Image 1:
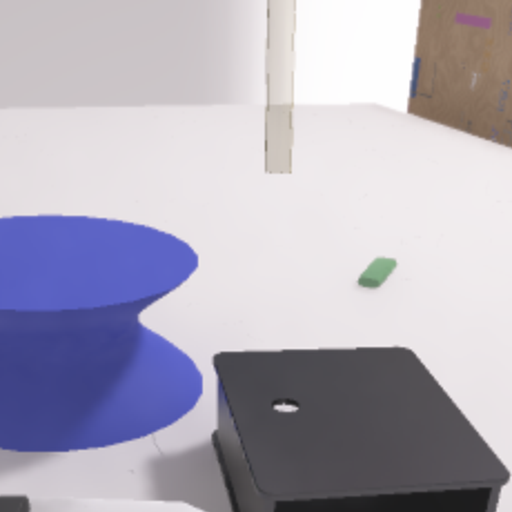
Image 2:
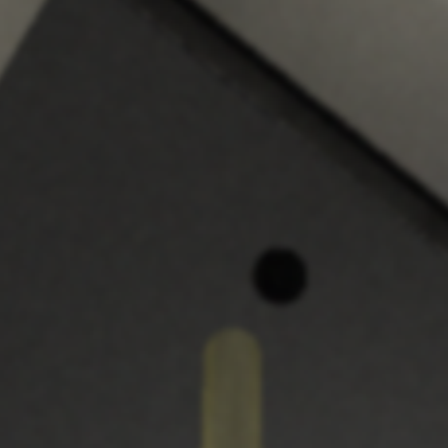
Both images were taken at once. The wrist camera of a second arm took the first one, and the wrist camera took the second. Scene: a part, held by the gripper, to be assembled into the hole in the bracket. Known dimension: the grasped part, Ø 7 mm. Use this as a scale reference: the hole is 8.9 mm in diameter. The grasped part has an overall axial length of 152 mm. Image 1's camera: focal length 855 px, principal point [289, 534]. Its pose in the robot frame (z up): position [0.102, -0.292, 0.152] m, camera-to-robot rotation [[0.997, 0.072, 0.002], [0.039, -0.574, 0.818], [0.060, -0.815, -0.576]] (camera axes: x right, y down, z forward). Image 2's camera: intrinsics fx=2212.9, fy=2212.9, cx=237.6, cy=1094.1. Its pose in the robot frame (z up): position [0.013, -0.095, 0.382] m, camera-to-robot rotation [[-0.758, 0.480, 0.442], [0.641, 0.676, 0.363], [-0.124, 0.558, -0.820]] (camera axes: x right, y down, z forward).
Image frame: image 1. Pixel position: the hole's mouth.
[285, 404]
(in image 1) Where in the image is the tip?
[277, 172]
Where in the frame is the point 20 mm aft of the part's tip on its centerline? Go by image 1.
[279, 85]
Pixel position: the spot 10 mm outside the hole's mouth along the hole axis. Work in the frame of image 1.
[287, 375]
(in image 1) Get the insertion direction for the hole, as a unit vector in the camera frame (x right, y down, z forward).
[-0.06, 0.82, 0.58]
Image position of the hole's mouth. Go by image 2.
[280, 276]
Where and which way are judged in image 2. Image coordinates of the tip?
[232, 356]
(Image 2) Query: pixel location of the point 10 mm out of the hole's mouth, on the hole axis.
[272, 293]
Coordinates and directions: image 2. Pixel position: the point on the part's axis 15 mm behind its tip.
[232, 403]
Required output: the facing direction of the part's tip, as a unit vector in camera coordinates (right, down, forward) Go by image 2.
[0.00, -0.64, 0.77]
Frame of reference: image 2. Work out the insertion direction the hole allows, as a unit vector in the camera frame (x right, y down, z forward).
[0.12, -0.56, 0.82]
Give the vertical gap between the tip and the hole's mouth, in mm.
68.7
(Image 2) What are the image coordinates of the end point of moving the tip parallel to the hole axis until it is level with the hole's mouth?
[289, 227]
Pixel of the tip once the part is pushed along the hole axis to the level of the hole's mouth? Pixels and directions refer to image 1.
[266, 410]
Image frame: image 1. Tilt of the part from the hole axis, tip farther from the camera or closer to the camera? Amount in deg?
9° closer
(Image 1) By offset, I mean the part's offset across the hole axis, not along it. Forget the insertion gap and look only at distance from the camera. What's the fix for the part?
Move it away from the camera.
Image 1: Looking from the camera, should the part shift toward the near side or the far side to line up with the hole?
Far side
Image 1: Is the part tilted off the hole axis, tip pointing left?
No
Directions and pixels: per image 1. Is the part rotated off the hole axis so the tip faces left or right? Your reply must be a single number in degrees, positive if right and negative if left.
2
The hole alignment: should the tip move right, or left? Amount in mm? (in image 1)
5.9 mm right
